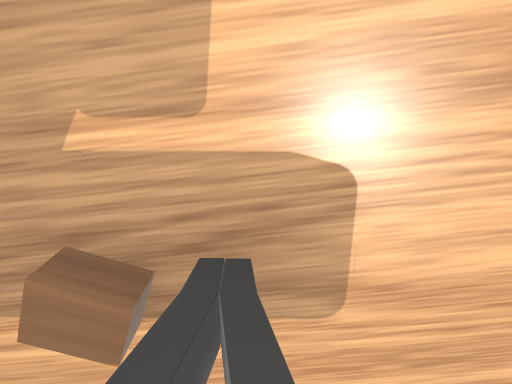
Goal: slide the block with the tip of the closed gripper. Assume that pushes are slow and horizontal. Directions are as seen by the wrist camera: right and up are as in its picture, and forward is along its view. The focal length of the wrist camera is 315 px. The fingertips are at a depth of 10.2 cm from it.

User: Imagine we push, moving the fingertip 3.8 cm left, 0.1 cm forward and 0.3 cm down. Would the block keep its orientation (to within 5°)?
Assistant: No.

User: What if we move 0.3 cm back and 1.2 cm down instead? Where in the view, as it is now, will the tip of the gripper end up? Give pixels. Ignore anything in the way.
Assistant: (224, 324)

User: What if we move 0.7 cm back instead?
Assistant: (223, 290)
